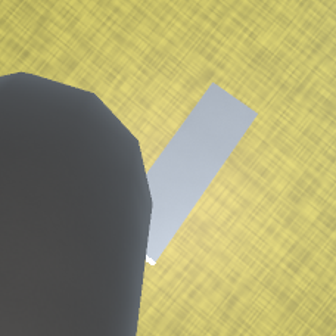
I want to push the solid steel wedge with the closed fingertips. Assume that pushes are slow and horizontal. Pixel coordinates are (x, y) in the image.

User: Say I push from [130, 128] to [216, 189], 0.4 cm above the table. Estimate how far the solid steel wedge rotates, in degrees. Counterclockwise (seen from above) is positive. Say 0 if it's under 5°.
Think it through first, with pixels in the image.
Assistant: In the image, it goes mostly right.
The center of mass is at [168, 192].
The push's line passes above the center of mass.
Pushing right, above the center of mass, turns it clockwise.
Answer: -50
